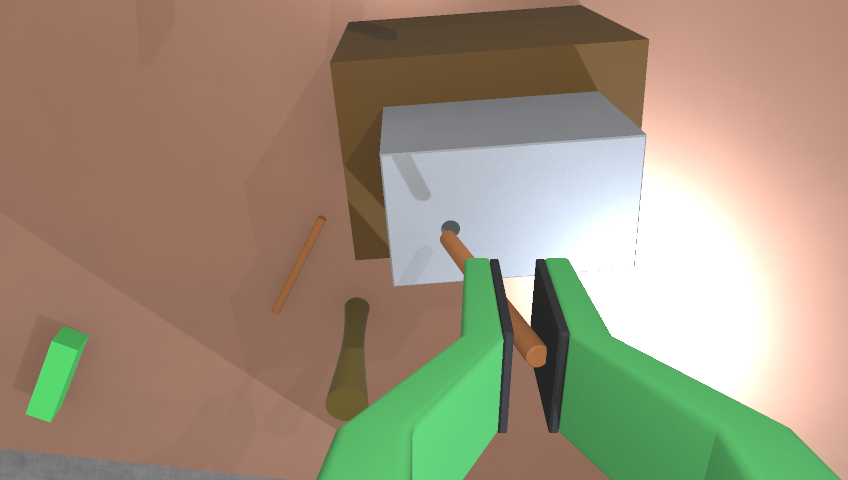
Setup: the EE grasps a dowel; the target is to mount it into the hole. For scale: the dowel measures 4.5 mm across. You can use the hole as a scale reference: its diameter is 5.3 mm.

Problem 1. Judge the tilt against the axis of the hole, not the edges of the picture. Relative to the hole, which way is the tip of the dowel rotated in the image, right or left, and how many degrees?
Left, 12 degrees
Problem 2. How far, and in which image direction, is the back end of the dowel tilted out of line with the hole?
12° to the right
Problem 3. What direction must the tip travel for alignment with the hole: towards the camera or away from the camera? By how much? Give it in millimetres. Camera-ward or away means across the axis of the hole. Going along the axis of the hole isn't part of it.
away, 2 mm
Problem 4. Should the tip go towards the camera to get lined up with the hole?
no
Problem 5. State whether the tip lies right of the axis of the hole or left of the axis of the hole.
left
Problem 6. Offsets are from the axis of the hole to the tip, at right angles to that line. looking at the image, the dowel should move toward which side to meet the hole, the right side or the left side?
the right side
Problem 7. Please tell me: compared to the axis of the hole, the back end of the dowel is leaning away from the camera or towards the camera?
towards
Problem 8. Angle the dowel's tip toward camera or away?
toward
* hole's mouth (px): [450, 229]
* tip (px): [447, 238]
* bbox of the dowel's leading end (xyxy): [439, 230, 456, 246]
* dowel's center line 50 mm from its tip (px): [514, 325]
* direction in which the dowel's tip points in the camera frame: [-0.23, -0.33, 0.92]
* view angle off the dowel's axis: 25 degrees
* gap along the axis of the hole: 9 mm
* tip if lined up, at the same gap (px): [453, 244]
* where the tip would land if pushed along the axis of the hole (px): [445, 223]
